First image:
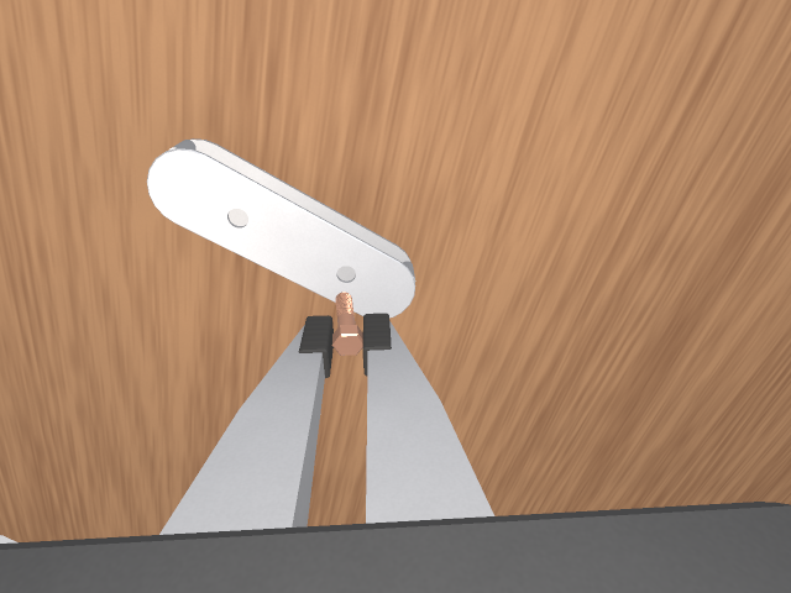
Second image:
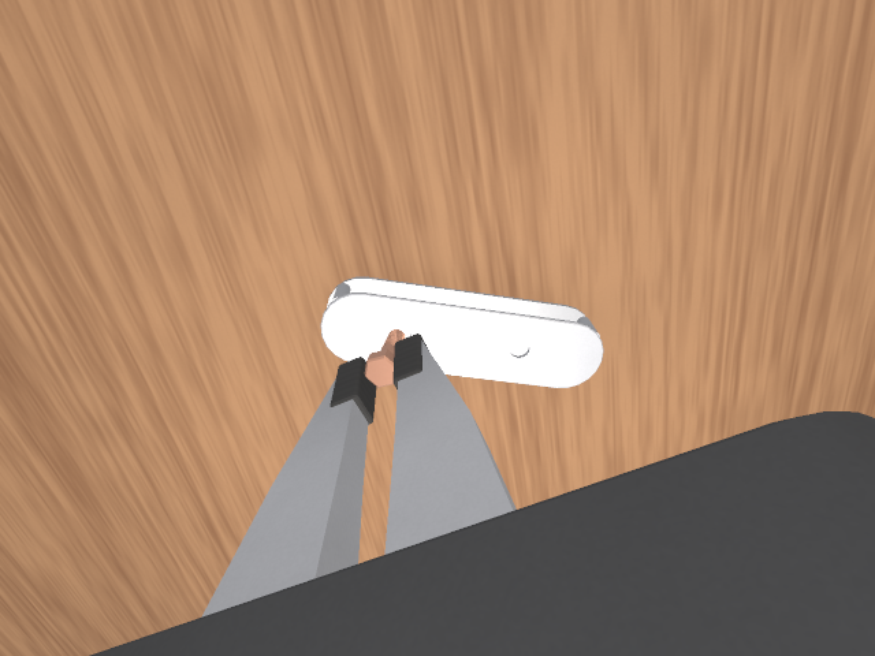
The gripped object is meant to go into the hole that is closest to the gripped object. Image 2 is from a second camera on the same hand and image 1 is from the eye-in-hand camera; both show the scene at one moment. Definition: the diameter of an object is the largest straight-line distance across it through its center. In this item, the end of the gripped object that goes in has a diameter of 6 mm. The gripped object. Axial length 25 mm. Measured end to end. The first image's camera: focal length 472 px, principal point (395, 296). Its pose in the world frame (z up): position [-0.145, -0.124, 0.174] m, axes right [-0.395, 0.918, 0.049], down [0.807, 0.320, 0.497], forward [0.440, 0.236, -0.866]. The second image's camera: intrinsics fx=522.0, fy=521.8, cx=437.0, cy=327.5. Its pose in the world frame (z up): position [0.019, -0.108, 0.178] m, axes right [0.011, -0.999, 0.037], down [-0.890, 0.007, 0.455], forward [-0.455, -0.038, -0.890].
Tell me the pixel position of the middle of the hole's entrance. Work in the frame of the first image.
(346, 274)
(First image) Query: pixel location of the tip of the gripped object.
(343, 298)
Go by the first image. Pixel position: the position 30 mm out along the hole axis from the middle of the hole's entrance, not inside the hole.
(342, 317)
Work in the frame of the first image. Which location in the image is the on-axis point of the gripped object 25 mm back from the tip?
(349, 345)
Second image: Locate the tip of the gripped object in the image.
(397, 337)
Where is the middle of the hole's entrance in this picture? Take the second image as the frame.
(401, 333)
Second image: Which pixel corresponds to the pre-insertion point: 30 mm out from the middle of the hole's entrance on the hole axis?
(398, 380)
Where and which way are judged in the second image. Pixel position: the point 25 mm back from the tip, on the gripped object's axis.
(381, 372)
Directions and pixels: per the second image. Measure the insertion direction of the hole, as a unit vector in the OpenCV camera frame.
[-0.04, -0.46, 0.89]
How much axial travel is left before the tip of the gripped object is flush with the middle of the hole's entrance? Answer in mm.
10 mm
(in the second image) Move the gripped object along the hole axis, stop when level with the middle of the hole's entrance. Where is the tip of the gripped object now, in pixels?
(398, 323)
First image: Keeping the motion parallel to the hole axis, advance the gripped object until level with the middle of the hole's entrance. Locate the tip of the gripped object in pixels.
(344, 284)
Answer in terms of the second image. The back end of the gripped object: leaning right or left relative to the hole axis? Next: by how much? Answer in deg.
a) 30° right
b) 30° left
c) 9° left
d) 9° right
c
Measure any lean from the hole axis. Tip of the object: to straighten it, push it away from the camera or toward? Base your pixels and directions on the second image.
Toward
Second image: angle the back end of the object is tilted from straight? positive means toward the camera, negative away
+4°
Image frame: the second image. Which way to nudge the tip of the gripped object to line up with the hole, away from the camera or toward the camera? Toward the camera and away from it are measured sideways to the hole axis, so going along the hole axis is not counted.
away
